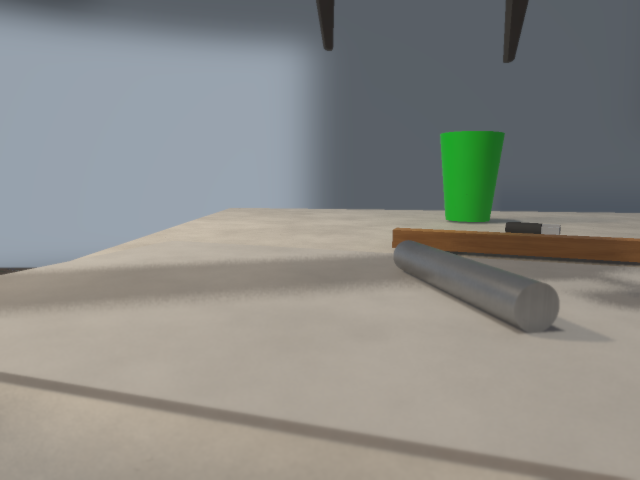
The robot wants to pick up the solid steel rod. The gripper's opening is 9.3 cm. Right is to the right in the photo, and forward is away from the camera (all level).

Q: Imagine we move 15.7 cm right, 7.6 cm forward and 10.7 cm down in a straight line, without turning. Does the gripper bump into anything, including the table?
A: Yes.
